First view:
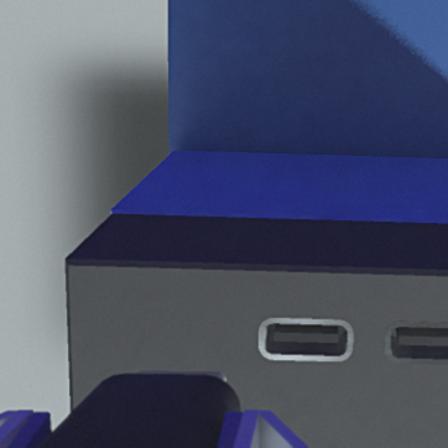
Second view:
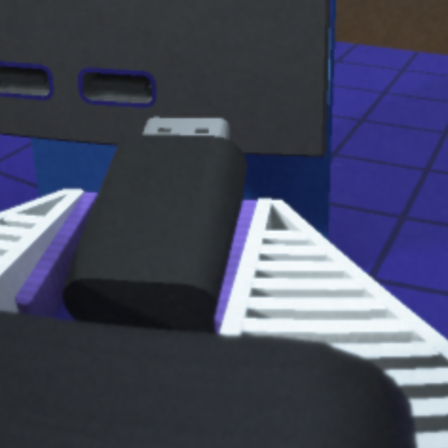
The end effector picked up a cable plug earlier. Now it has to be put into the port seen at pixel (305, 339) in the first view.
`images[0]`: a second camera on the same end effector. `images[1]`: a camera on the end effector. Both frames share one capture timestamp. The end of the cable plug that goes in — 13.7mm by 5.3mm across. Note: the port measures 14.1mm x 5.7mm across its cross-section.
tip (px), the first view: (180, 388)
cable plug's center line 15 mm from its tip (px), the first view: (153, 429)
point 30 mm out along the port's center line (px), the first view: (299, 438)
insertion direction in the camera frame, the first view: [0.00, -0.19, 0.98]
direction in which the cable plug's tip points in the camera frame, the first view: [0.03, -0.03, 1.00]
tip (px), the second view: (188, 131)
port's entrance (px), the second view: (116, 87)
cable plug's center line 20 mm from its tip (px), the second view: (168, 206)
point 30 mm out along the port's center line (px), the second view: (61, 153)
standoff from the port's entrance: 17.9 mm
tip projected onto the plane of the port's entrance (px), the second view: (206, 93)
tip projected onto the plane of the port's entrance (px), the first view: (200, 336)

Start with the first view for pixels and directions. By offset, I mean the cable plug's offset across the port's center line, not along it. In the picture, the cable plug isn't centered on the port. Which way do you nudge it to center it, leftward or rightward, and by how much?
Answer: Rightward, 17.5 mm

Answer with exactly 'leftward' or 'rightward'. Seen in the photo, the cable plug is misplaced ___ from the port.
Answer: leftward

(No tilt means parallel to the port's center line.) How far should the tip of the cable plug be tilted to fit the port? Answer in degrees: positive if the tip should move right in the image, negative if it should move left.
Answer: -4°

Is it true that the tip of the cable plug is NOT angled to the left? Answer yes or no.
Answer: yes

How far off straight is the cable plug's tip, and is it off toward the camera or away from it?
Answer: 8°, away from the camera

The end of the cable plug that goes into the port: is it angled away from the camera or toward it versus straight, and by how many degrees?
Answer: Away from the camera, 8°

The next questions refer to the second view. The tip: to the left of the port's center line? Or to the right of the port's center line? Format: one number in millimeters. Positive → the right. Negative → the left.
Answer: 17.8

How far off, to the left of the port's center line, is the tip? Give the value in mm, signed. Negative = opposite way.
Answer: -17.8

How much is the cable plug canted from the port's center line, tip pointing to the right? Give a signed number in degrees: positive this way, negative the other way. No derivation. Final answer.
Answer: -2

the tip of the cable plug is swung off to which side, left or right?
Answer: left

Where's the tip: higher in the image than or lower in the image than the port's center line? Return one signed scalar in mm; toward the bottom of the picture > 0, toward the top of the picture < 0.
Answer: 0.6

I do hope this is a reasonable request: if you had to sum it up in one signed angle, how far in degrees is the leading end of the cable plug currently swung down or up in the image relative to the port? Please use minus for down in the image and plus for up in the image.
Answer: +9°

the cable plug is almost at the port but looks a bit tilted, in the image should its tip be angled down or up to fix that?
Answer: its tip should be angled down.
